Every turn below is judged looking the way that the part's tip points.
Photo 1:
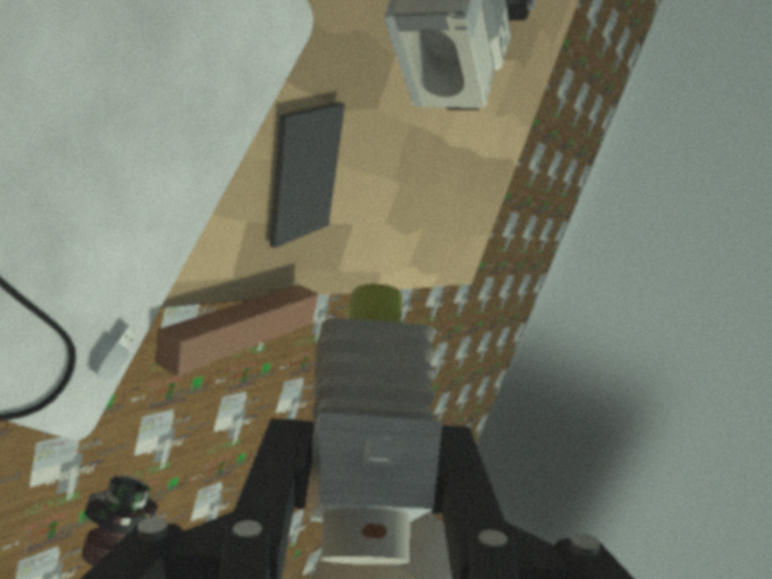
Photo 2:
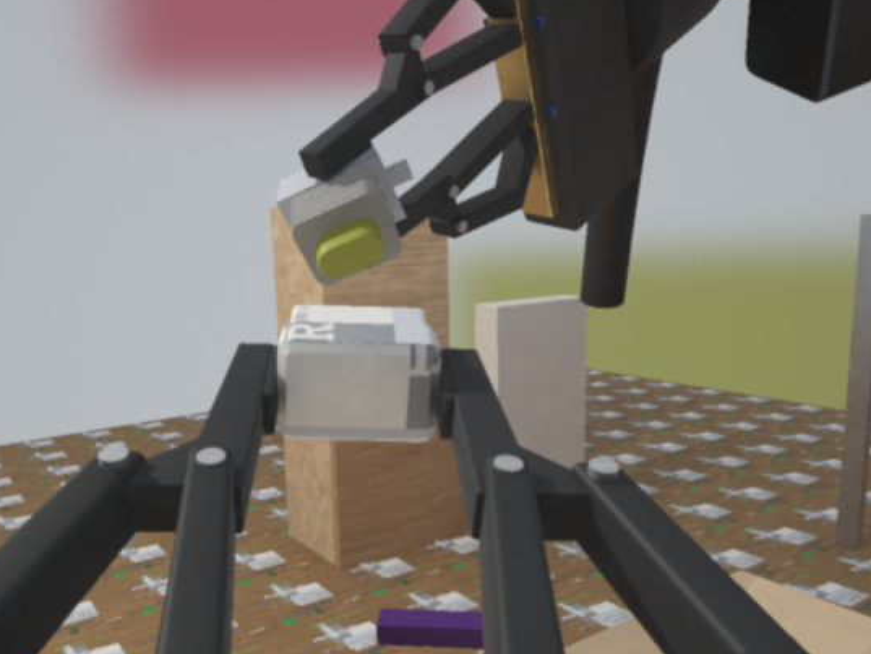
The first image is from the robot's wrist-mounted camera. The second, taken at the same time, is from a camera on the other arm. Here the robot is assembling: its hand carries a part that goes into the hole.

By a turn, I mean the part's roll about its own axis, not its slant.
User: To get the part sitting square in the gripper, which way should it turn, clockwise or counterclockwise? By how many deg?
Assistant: counterclockwise, 6°

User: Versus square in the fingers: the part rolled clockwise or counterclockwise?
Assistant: clockwise
